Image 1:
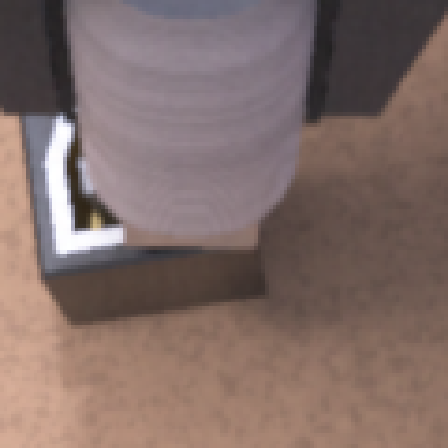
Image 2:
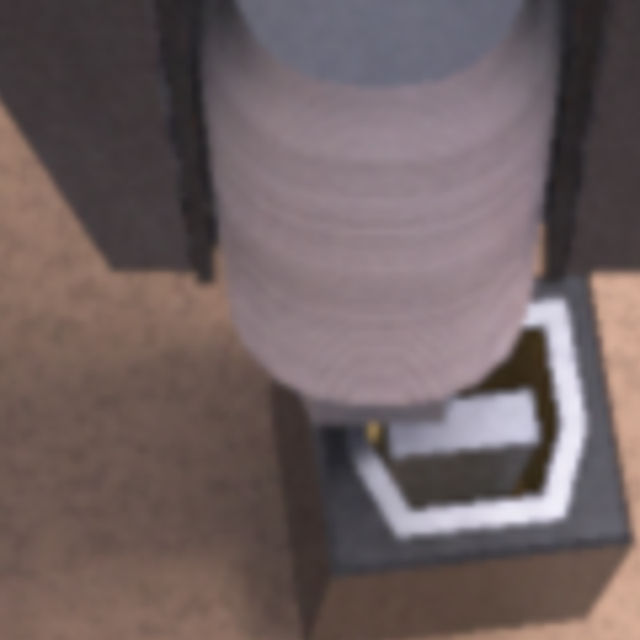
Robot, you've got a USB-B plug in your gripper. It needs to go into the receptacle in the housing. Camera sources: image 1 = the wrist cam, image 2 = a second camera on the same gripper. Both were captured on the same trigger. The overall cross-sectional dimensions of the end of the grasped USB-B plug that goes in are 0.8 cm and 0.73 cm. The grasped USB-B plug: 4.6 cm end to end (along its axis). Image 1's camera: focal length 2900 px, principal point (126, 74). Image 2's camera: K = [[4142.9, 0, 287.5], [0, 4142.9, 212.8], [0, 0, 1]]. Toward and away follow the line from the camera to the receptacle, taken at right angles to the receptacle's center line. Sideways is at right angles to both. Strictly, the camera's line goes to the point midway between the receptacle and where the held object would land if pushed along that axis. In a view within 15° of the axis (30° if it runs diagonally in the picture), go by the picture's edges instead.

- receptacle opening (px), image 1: (130, 164)
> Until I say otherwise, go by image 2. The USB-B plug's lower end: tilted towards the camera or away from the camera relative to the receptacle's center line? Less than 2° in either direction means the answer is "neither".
away
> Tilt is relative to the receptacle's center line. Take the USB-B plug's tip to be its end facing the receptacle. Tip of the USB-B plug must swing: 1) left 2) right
1
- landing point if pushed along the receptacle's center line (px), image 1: (194, 201)
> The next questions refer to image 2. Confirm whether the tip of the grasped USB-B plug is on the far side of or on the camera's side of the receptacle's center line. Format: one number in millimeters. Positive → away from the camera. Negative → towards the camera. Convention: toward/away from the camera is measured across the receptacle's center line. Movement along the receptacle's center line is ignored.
0.9
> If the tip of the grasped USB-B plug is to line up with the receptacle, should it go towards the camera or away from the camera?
towards
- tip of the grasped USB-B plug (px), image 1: (190, 190)
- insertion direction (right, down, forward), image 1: [0.12, 0.29, 0.95]
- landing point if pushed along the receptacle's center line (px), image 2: (372, 361)
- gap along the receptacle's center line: 2.8 mm
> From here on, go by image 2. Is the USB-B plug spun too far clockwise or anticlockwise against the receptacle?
clockwise
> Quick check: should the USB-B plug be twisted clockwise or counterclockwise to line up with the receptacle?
counterclockwise
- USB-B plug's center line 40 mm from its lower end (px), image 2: (379, 13)
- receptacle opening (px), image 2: (464, 419)
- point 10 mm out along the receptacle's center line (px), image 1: (111, 120)
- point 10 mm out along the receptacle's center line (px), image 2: (493, 351)
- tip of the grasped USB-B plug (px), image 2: (378, 342)
